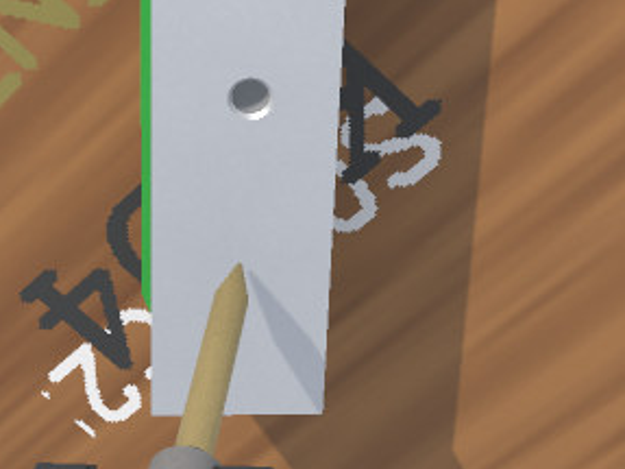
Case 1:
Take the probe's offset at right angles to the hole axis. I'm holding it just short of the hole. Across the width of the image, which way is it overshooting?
To the left.
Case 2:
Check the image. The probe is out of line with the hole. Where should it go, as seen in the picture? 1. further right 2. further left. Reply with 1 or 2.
1
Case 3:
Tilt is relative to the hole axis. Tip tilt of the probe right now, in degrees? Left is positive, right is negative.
-11°
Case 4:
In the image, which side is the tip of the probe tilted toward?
Right
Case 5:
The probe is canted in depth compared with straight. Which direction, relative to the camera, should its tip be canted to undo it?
Away from the camera
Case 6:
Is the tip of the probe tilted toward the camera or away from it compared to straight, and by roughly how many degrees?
Toward the camera, 6°
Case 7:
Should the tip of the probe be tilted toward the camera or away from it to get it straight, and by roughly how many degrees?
Away from the camera, 6°
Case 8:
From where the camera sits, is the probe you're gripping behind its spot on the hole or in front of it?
Behind
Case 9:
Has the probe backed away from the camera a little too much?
Yes
